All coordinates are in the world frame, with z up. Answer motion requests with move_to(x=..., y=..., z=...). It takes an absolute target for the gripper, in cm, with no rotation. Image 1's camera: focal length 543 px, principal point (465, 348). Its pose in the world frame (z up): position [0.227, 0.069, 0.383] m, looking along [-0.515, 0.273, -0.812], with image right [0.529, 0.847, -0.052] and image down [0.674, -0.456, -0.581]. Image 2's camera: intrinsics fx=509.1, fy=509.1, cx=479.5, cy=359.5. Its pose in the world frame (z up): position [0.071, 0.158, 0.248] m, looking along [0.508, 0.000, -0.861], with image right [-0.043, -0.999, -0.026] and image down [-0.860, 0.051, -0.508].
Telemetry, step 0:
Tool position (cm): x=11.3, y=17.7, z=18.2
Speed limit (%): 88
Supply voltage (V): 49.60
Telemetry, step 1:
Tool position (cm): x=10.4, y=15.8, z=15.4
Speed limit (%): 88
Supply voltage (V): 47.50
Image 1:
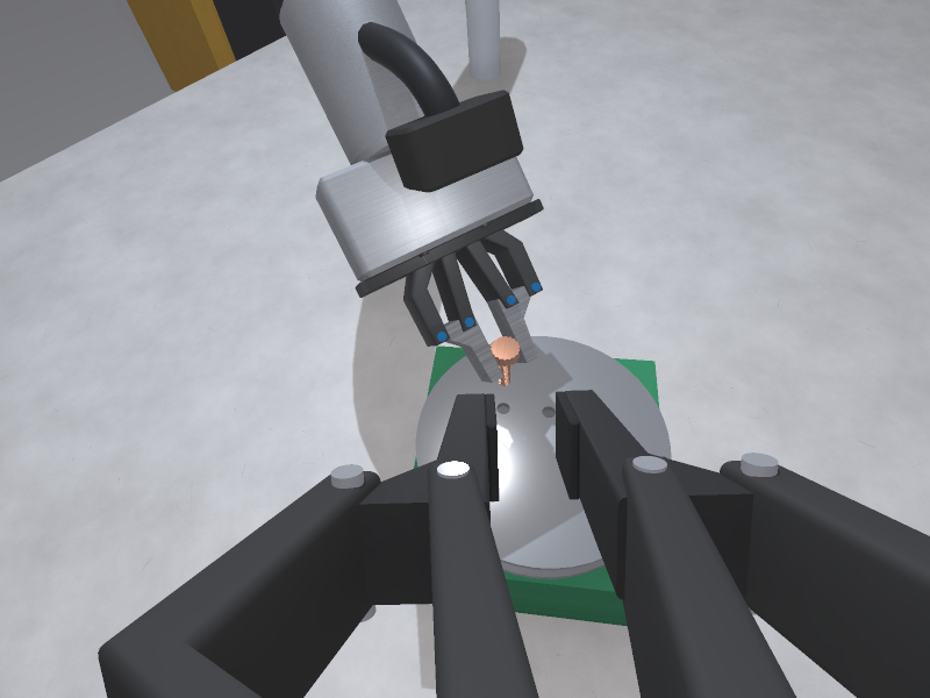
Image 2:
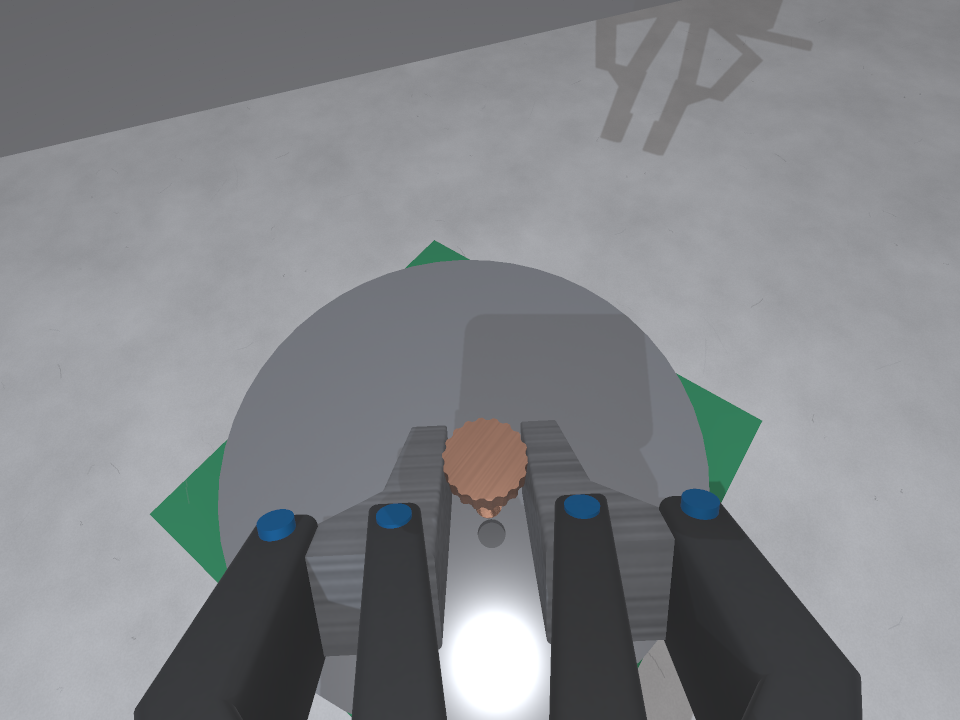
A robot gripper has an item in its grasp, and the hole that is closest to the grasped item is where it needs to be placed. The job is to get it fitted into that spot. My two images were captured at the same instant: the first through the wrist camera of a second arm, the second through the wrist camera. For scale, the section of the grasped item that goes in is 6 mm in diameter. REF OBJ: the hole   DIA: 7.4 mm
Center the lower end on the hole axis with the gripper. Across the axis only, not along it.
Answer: move_to(x=10.4, y=15.7, z=15.4)
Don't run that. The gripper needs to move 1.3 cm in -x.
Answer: move_to(x=9.1, y=15.8, z=15.4)
